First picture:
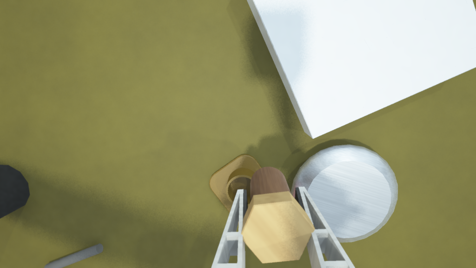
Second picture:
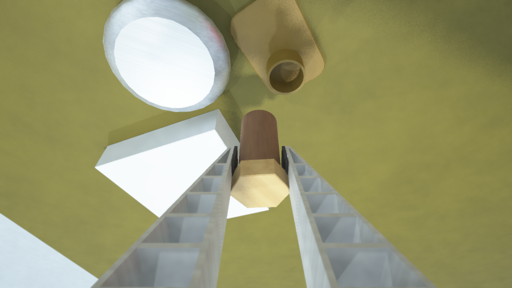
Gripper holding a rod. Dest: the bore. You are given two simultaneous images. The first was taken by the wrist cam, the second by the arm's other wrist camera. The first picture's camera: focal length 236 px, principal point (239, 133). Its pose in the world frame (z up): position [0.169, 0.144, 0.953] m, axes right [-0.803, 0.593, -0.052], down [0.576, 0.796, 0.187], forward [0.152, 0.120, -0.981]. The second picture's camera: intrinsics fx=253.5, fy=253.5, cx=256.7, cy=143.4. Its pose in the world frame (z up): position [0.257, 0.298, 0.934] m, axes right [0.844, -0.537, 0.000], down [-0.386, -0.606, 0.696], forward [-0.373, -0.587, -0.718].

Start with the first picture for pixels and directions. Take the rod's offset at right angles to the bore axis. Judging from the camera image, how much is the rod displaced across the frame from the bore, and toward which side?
19.4 mm toward the right

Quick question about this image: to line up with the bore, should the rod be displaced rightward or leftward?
It should be displaced leftward.

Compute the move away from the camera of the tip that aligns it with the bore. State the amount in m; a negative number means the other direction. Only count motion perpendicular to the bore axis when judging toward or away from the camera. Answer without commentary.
+0.0189

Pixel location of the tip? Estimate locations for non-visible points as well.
(268, 182)

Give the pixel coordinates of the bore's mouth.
(242, 191)

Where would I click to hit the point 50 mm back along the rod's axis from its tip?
(274, 222)

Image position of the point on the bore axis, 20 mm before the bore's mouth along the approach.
(241, 202)

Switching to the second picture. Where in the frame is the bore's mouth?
(286, 78)

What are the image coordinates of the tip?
(259, 122)

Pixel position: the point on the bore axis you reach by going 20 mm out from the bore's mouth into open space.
(288, 93)

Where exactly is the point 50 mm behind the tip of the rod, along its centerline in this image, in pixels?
(259, 178)

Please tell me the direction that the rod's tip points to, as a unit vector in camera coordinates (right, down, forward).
[0.00, -0.70, 0.72]

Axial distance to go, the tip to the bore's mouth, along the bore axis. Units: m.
0.0282 m

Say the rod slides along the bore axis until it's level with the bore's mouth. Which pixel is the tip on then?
(258, 99)

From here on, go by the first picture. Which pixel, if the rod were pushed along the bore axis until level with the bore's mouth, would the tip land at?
(265, 169)

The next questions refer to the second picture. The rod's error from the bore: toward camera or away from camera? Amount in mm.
Away from camera, 16.0 mm.

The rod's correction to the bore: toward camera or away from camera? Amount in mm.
Toward camera, 16.0 mm.
